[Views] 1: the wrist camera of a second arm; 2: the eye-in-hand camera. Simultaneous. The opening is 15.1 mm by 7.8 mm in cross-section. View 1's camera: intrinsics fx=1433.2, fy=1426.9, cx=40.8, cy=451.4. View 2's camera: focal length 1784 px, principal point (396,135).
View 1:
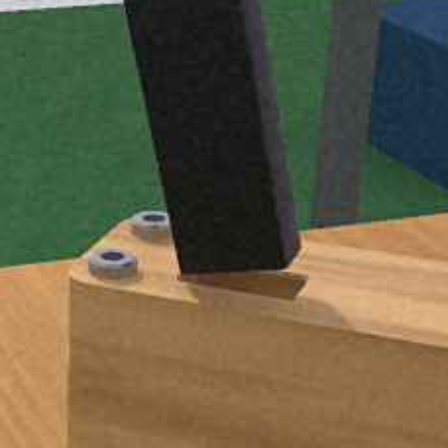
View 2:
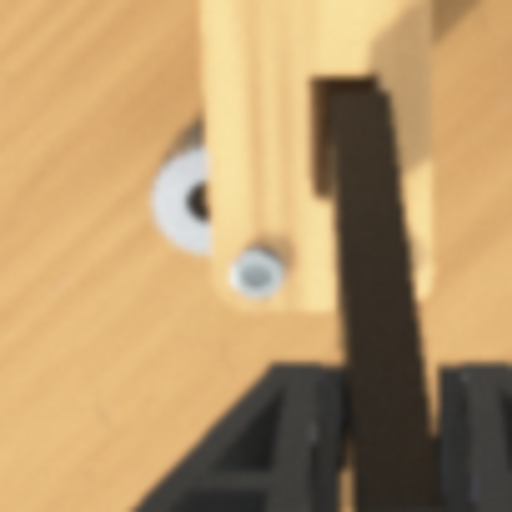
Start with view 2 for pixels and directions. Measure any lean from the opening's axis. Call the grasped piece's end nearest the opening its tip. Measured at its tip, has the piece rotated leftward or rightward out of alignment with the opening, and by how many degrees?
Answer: Leftward, 5°
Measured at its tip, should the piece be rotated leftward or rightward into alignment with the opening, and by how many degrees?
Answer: Rightward, 5°
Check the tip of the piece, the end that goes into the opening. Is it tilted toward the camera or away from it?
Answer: Toward the camera
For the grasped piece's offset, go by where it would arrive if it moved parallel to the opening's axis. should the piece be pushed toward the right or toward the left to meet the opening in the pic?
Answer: toward the left
